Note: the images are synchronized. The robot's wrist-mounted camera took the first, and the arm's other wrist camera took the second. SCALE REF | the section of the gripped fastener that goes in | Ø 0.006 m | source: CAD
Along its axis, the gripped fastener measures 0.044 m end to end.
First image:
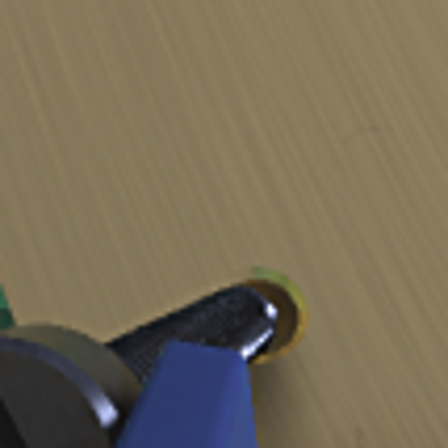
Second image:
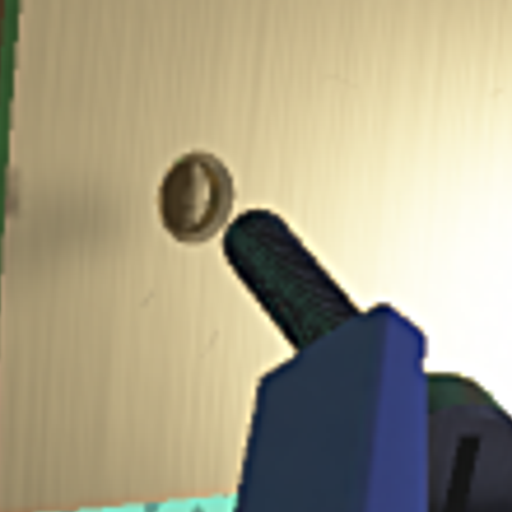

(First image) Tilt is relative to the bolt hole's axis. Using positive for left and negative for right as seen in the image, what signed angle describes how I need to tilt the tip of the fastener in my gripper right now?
9°
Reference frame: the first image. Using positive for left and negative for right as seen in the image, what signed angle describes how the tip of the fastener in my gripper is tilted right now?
-9°
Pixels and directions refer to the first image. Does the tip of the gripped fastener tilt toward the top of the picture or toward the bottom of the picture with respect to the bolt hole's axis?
up
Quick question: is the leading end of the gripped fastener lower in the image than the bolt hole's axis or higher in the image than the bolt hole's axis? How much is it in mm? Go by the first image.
lower, 3 mm
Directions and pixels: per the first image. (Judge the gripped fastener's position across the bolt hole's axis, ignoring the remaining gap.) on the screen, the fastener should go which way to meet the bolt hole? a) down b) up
b
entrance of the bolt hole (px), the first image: x=257, y=314
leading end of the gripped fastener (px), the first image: x=240, y=321
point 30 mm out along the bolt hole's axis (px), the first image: x=224, y=227
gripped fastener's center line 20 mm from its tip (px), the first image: x=160, y=368
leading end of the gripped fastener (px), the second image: x=253, y=239
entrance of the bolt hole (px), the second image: x=196, y=197
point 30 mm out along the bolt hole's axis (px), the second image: x=420, y=238
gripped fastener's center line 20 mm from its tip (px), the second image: x=331, y=335
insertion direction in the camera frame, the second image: [-0.67, -0.17, 0.72]
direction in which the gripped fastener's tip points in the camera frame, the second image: [-0.37, -0.41, 0.83]
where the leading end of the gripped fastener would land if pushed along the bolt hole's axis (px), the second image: x=179, y=224
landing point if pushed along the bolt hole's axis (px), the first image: x=252, y=346
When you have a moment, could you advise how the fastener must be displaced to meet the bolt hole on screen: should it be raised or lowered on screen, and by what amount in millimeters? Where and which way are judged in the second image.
Raised, 3 mm
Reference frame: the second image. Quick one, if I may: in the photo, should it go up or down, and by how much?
Up, 3 mm
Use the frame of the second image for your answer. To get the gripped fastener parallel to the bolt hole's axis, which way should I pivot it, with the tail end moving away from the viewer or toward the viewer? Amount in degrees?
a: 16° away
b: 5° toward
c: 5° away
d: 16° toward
a
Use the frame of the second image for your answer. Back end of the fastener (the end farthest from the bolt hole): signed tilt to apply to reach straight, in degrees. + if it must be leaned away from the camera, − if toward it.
16°
